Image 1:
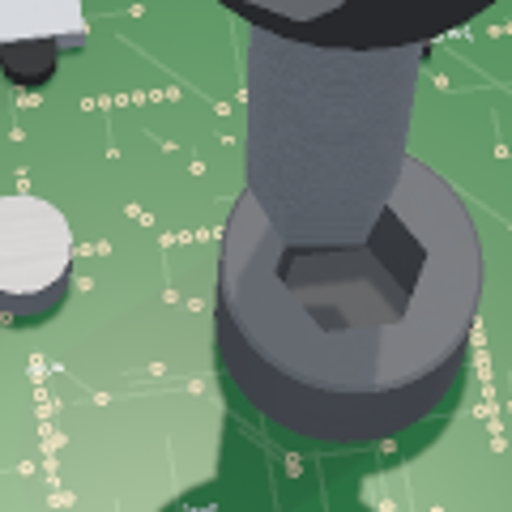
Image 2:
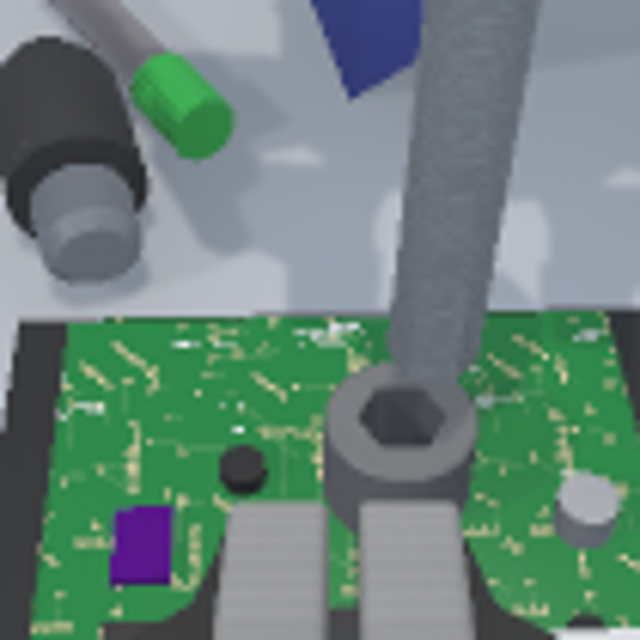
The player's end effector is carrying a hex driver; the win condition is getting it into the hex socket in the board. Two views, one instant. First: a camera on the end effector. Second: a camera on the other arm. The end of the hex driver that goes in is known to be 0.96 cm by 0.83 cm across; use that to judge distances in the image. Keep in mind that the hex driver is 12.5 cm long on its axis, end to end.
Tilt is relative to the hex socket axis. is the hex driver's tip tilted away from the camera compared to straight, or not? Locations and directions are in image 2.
no

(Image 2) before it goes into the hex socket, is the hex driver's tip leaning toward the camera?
yes

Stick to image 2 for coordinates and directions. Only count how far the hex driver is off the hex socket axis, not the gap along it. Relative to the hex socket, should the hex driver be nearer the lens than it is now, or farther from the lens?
Farther

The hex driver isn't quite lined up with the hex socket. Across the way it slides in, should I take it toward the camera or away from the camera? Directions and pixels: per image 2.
away

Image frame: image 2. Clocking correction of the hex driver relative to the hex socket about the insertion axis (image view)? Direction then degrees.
CCW 8 deg

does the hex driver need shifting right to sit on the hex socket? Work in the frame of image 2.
no

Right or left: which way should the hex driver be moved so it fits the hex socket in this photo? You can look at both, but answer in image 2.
left
